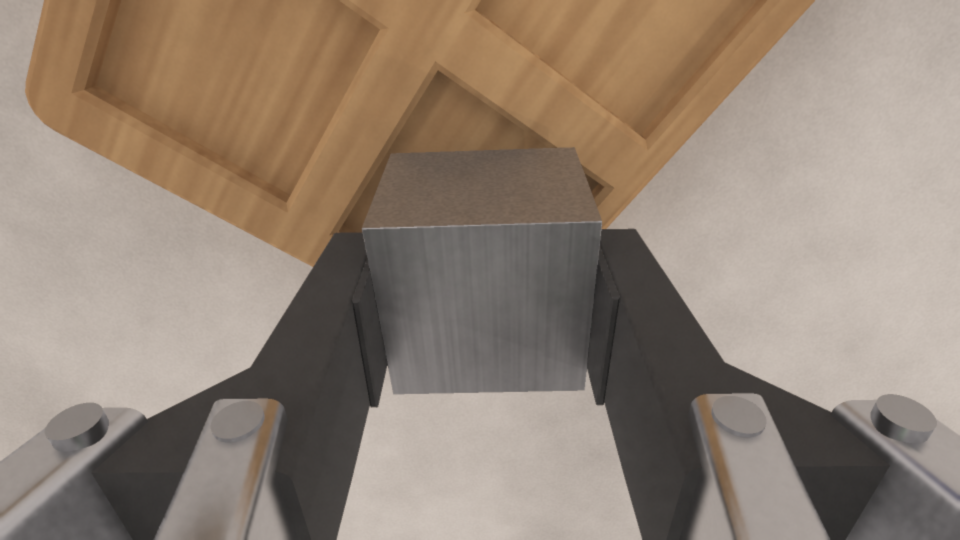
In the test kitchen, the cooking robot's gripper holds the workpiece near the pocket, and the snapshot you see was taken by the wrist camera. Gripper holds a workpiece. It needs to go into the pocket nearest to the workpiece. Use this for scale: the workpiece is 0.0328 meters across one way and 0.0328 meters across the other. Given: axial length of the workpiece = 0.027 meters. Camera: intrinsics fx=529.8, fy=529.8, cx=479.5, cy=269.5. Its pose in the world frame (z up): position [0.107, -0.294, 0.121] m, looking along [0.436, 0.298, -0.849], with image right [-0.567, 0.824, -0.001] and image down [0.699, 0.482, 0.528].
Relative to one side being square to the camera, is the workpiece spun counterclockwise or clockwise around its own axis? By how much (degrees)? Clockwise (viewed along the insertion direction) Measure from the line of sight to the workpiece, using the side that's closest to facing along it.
counterclockwise, 2 degrees

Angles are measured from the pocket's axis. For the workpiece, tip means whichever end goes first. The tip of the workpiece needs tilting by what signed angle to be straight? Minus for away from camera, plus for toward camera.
-2°

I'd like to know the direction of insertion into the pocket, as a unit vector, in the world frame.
[0.00, 0.00, -1.00]

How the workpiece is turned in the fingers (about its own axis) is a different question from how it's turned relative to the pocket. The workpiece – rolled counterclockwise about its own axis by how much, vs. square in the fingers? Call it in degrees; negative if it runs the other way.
1

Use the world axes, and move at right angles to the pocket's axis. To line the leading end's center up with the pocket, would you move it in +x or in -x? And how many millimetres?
+x, 0.3 mm

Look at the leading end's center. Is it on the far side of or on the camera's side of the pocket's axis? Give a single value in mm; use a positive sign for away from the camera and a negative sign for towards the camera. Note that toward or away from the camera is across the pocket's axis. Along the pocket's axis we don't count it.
1.9

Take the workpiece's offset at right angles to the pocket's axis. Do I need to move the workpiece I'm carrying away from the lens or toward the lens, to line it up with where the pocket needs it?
I need to move it toward the lens.

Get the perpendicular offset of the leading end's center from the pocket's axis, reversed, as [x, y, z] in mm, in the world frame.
[0.3, -4.0, 0.0]

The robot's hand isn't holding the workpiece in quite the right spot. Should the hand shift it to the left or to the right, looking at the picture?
It should shift it to the left.

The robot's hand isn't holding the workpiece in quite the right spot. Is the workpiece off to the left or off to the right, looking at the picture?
It's off to the right.
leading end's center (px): (485, 229)
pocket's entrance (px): (468, 212)
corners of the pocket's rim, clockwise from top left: (437, 71), (605, 189), (491, 320), (336, 234)
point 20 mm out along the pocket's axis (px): (465, 264)
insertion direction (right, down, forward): [0.00, -0.53, 0.85]
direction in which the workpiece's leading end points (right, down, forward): [0.01, -0.56, 0.83]
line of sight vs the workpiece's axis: 30 degrees

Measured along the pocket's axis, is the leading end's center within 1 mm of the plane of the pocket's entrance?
no
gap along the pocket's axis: 3.7 mm
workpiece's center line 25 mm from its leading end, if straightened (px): (486, 304)
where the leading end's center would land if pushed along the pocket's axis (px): (485, 221)
